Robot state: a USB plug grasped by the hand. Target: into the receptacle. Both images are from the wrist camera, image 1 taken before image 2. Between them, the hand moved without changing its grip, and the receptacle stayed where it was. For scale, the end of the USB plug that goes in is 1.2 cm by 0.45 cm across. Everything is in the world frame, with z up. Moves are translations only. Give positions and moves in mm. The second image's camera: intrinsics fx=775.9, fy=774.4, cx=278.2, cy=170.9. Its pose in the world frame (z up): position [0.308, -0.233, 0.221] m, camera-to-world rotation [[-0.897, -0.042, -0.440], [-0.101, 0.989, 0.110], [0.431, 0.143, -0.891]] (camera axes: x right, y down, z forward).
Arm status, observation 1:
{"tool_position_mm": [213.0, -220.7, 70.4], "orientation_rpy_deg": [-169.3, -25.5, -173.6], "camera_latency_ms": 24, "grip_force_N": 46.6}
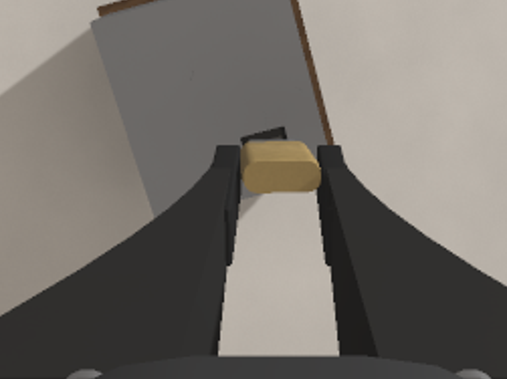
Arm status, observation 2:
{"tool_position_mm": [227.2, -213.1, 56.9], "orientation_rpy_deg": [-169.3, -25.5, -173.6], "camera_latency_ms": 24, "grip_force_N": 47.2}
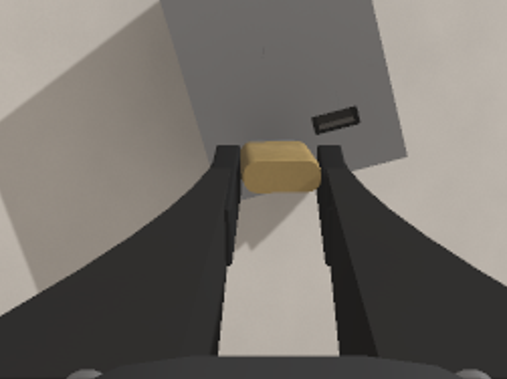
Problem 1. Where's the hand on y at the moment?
-213.1
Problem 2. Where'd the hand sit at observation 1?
[213.0, -220.7, 70.4]
